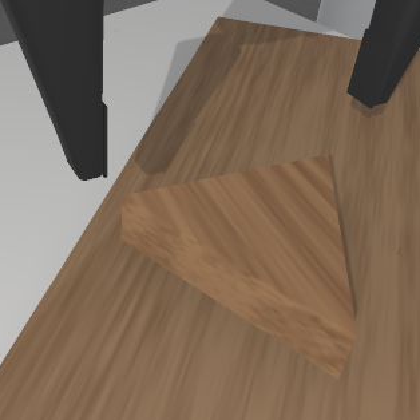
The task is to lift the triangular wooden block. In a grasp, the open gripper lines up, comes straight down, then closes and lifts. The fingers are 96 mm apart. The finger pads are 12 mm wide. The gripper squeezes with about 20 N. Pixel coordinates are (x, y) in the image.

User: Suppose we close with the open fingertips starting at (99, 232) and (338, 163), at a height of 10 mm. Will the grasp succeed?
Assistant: Yes
